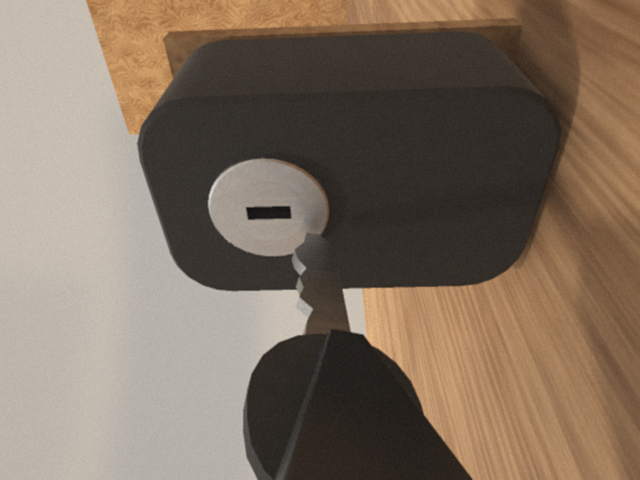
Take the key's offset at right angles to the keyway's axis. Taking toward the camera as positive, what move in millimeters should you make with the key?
4.1 mm
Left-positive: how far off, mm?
-8.8 mm
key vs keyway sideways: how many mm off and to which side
8.8 mm, right
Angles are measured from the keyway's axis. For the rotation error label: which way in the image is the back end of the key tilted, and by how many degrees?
Right, 7°
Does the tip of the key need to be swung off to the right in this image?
Yes.
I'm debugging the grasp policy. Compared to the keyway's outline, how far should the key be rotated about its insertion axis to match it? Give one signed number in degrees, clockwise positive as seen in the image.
-17°
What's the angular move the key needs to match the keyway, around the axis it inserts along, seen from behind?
17 degrees counterclockwise
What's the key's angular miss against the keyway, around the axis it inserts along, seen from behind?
17 degrees clockwise
